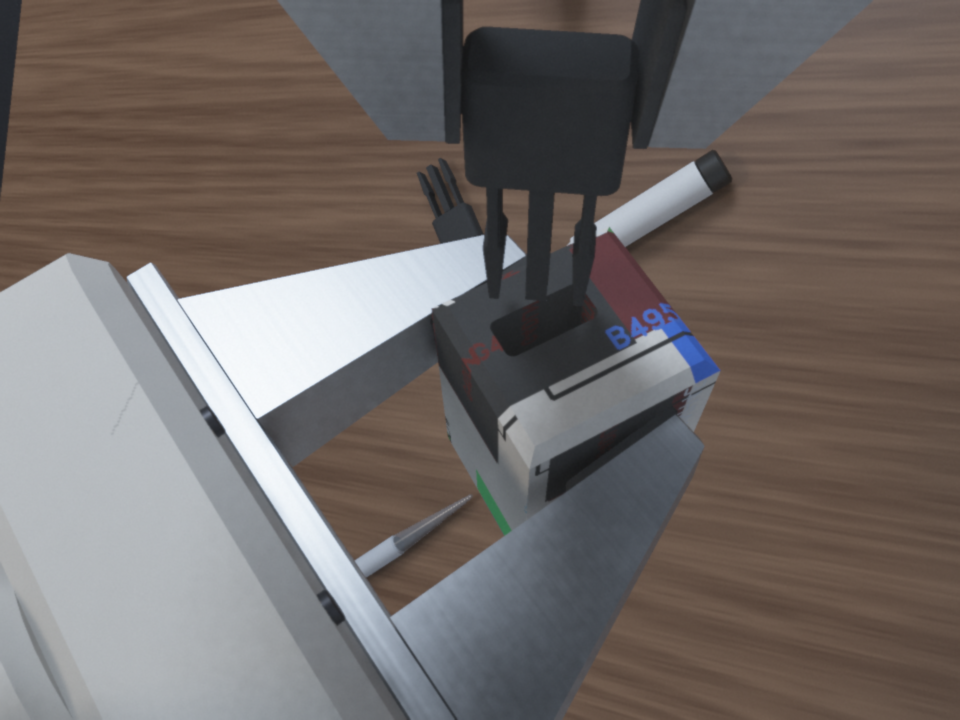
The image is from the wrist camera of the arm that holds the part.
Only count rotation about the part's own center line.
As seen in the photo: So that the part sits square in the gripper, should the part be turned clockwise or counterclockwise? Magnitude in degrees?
counterclockwise, 6 degrees

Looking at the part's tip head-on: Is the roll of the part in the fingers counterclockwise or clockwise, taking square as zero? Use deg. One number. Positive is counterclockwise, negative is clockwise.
6
